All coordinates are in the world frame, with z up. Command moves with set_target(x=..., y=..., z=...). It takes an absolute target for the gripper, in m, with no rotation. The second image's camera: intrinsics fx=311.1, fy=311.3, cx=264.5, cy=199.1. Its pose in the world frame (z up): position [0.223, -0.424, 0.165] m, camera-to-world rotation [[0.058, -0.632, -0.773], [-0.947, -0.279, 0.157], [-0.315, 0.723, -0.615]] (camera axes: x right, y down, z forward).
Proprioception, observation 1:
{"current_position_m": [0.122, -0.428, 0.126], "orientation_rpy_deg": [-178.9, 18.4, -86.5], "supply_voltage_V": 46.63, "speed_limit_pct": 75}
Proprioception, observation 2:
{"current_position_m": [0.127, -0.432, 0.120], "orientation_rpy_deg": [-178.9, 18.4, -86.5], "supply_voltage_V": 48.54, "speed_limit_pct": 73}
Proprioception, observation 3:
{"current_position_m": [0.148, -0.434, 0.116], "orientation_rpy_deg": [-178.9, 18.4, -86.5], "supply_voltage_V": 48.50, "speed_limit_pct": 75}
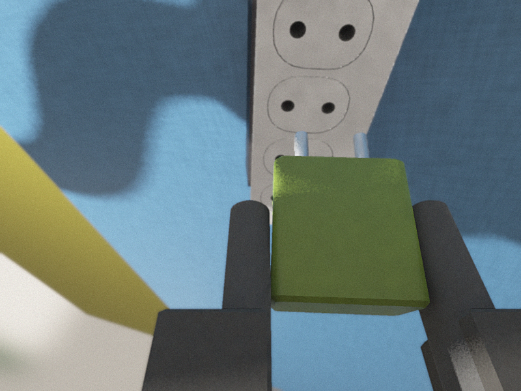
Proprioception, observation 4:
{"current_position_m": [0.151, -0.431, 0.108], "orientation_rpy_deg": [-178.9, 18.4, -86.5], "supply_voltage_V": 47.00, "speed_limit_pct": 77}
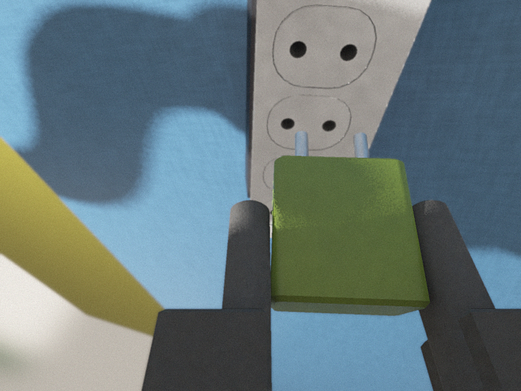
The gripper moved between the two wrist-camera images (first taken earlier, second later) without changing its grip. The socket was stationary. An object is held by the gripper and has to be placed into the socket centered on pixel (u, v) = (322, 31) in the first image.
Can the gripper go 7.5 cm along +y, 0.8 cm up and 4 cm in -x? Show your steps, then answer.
Now at [0.151, -0.431, 0.108]
Move by [-0.040, 0.075, 0.008]
x: 0.151 - 0.040 = 0.111
y: -0.431 + 0.075 = -0.356
z: 0.108 + 0.008 = 0.116
Answer: set_target(x=0.111, y=-0.356, z=0.116)
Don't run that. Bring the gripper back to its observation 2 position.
set_target(x=0.127, y=-0.432, z=0.120)
